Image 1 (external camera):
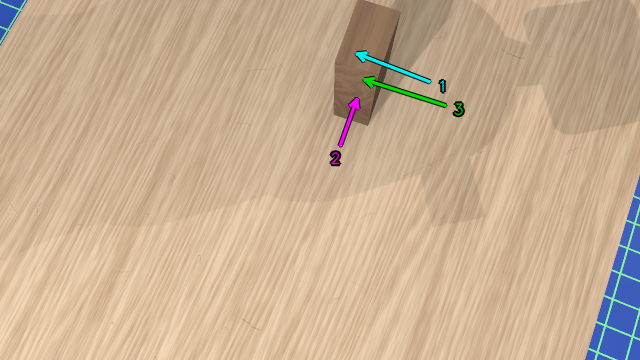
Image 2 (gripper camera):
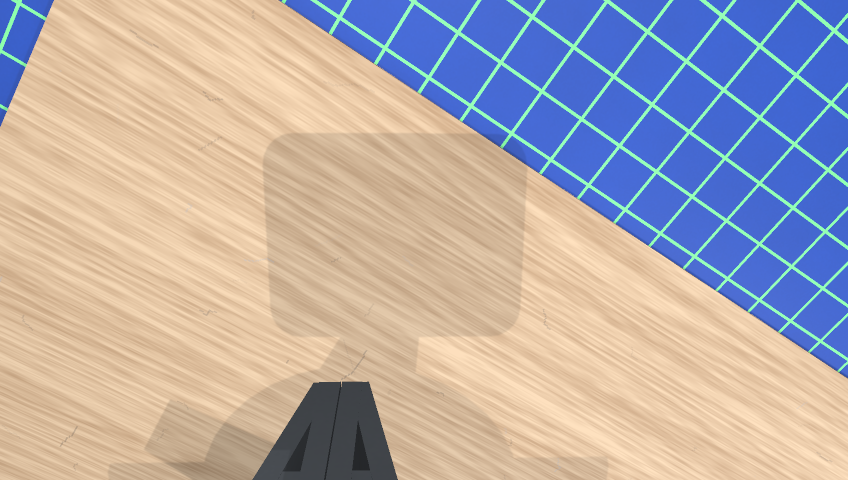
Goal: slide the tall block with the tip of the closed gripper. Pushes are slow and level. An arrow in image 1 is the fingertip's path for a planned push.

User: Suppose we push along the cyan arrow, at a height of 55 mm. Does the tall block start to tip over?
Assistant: Yes
